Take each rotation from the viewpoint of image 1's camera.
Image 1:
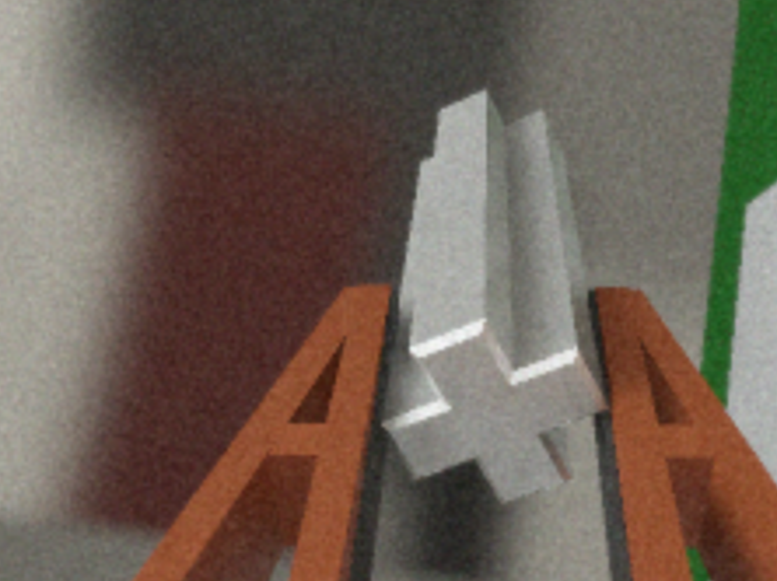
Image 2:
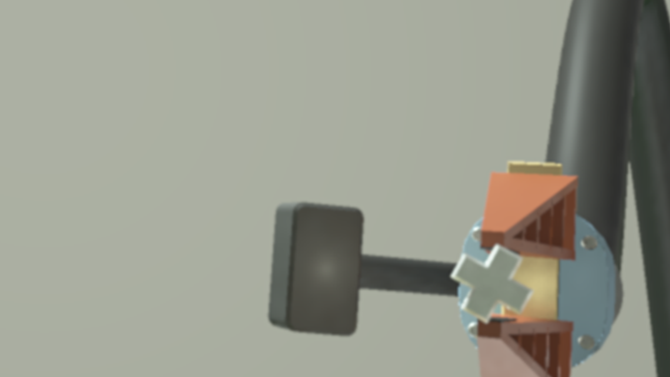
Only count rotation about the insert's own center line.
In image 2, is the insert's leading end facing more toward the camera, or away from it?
Toward

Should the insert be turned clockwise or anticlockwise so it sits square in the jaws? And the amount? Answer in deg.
Clockwise, 25°

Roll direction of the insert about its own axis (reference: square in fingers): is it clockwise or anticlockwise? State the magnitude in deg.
Anticlockwise, 25°
